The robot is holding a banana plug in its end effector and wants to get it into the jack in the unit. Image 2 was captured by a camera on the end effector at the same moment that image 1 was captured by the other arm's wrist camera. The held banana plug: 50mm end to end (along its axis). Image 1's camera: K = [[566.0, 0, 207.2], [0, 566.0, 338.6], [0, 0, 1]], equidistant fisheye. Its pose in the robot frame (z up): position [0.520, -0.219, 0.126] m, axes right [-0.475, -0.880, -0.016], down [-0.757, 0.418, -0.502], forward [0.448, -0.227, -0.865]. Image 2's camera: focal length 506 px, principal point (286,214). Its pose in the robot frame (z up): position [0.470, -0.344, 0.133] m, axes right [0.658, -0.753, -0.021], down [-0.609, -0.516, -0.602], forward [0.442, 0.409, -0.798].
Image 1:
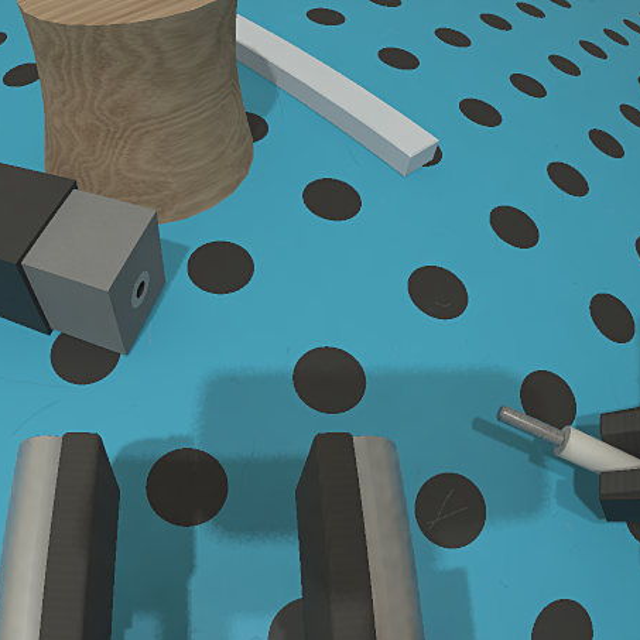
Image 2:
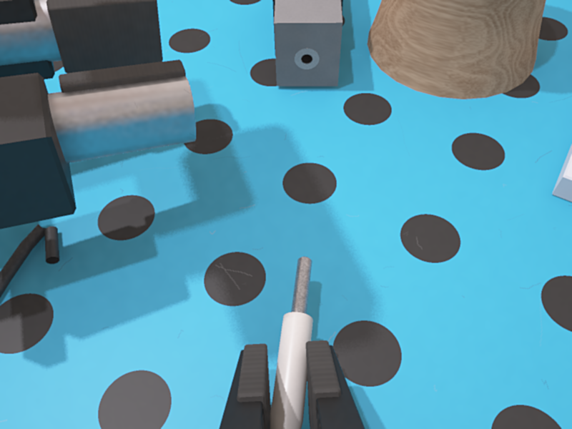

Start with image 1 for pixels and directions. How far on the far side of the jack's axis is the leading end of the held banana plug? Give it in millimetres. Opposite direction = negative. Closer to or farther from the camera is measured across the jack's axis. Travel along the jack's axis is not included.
-0.4
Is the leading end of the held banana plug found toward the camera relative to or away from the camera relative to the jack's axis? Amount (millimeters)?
Toward, 0.4 mm
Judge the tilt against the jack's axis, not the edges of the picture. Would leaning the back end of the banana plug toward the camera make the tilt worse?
Yes
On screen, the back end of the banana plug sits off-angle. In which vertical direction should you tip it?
Up
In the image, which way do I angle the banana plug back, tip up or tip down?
Tip down
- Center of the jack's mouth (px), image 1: (140,289)
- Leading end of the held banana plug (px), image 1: (499,411)
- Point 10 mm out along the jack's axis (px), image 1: (178,301)
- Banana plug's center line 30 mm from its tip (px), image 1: (600,458)
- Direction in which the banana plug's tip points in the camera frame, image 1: [-0.89, -0.39, 0.25]
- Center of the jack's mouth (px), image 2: (306,59)
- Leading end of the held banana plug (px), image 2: (305,259)
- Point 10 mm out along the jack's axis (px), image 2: (306,75)
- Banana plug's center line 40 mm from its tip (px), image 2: (287,407)
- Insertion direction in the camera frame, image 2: [0.02, -0.80, 0.60]
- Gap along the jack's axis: 90.0 mm
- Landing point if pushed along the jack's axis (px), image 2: (305,58)
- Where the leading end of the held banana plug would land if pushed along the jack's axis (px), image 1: (139,291)
